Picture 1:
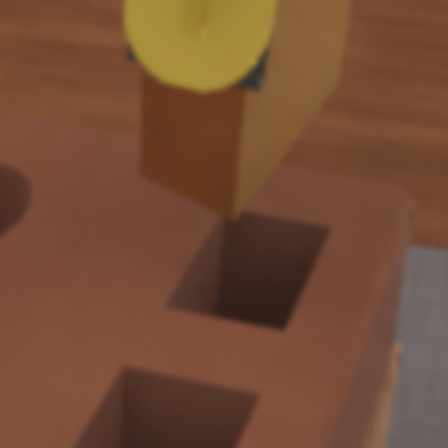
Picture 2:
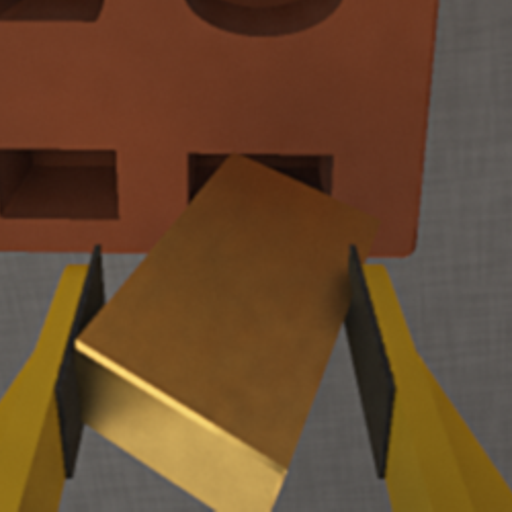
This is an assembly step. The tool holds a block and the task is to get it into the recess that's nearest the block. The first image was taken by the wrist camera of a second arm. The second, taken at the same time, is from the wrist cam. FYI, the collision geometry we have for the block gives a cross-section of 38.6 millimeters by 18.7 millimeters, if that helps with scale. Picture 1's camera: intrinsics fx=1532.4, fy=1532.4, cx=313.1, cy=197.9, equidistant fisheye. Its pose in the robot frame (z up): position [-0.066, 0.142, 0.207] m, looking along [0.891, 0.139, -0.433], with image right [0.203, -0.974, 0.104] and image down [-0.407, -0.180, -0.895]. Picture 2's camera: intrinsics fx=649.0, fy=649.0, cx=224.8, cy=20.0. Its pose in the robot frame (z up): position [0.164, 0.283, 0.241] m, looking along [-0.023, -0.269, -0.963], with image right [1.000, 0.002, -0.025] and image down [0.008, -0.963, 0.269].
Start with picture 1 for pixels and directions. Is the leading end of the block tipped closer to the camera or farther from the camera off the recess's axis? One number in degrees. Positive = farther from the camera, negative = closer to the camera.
+24
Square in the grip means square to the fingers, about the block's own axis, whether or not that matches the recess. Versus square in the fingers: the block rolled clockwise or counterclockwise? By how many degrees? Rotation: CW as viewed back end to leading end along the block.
clockwise, 12°
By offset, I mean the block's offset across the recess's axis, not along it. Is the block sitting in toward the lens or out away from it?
out
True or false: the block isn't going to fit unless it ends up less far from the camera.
True
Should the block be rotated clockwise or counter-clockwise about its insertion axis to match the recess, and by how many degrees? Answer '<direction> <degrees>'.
counter-clockwise 14
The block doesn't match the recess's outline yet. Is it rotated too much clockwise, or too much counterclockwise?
It's rotated too much clockwise.
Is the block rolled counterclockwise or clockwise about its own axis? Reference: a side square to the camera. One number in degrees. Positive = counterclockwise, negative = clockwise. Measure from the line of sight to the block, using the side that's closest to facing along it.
-26
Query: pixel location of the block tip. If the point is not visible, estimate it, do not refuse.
[241, 130]
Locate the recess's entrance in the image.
[252, 265]
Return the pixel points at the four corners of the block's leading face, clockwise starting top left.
[250, 49], [332, 86], [231, 219], [144, 177]
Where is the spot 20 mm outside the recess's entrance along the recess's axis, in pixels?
[262, 164]
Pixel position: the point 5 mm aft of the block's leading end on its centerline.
[243, 111]
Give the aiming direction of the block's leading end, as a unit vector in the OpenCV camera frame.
[-0.10, 0.64, 0.76]
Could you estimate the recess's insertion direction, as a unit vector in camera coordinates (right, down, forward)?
[-0.10, 0.90, 0.43]
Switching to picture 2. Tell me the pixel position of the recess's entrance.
[259, 187]
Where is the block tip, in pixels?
[295, 212]
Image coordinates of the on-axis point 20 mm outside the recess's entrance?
[261, 228]
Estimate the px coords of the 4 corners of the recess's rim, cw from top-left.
[187, 152], [334, 154], [330, 221], [188, 219]
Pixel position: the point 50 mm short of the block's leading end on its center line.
[205, 369]
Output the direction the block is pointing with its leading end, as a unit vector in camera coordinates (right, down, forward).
[0.42, -0.33, 0.85]
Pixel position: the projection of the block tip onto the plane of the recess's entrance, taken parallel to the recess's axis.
[289, 168]
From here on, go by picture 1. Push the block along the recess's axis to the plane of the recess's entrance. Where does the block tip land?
[231, 239]
